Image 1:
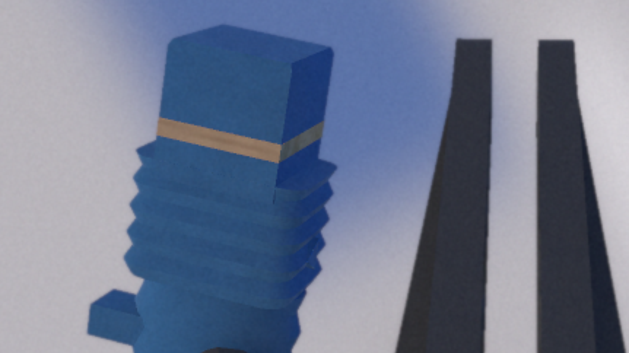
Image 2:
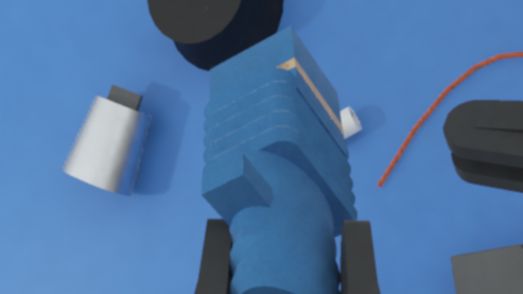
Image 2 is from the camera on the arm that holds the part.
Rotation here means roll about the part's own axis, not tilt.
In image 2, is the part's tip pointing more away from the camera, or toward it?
away
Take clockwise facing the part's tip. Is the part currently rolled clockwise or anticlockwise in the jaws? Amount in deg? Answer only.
clockwise, 31°
